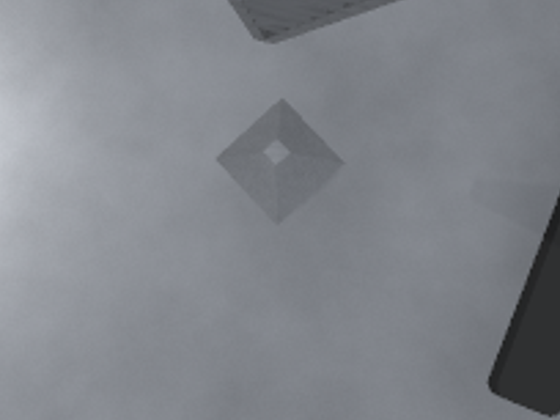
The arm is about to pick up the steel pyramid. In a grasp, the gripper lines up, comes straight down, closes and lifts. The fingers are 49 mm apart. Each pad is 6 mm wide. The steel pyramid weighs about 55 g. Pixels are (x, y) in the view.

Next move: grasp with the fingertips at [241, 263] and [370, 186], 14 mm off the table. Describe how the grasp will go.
The fingers miss it, and close on air.
